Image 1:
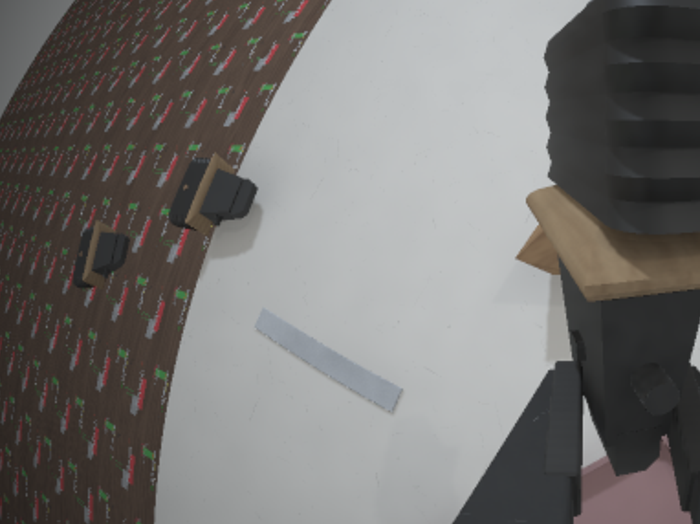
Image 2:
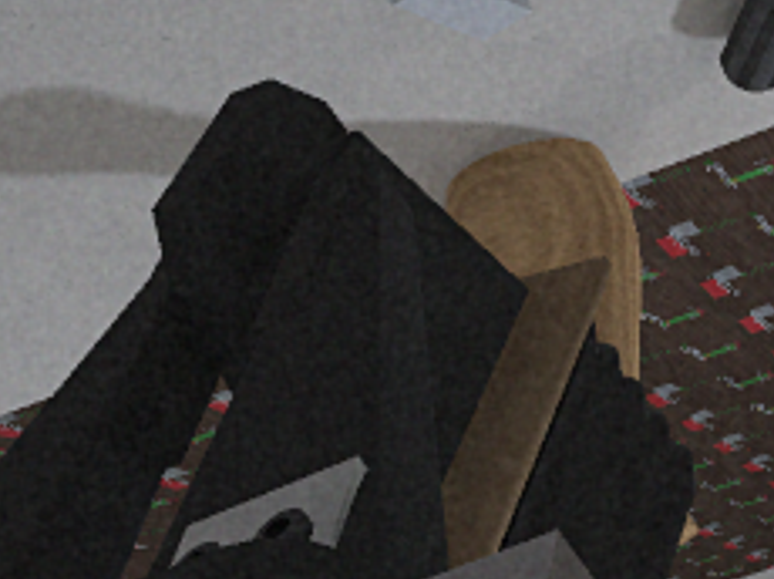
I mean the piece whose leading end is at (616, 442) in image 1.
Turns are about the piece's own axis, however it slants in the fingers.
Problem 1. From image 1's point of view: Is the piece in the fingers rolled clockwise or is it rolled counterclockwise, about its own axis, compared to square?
counterclockwise
